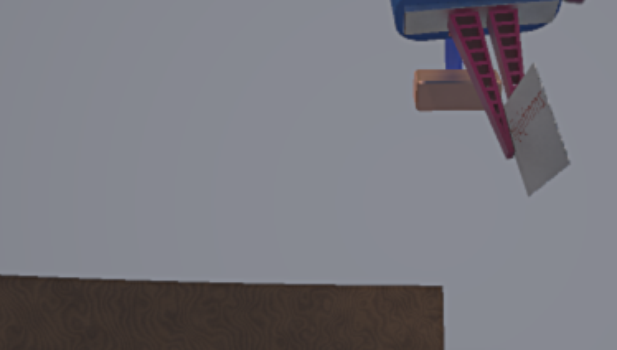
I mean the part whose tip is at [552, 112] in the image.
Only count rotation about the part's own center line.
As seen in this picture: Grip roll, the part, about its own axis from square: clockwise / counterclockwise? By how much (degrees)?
9° counterclockwise
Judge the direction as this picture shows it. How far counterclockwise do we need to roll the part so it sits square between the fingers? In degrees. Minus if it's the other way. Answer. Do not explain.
-9
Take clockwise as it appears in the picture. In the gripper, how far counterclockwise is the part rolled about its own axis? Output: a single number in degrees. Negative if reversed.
9
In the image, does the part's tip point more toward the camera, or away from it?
toward
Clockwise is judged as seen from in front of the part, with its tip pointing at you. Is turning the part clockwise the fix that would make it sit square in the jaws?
yes
